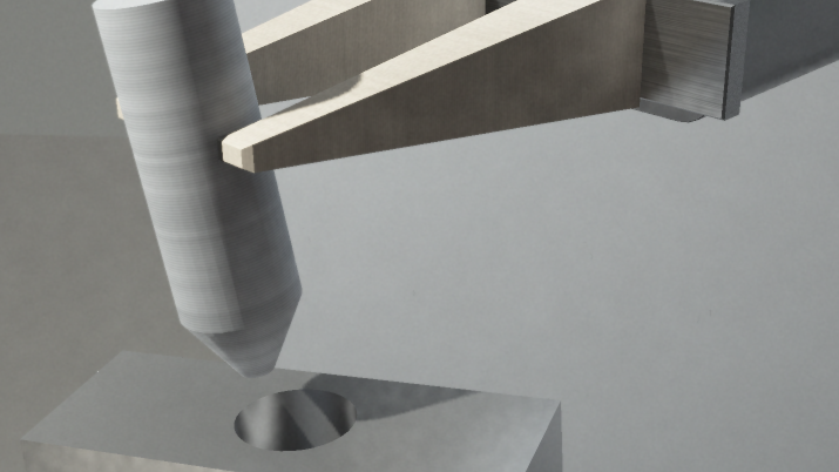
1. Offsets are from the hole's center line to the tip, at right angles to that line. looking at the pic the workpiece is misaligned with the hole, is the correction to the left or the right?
to the right
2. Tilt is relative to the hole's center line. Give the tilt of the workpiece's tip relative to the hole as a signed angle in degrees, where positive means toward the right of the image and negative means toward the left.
+7°
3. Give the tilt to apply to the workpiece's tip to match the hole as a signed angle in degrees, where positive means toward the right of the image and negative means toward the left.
-7°
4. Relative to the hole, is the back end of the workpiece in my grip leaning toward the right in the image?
No
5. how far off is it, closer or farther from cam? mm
farther, 2.1 mm
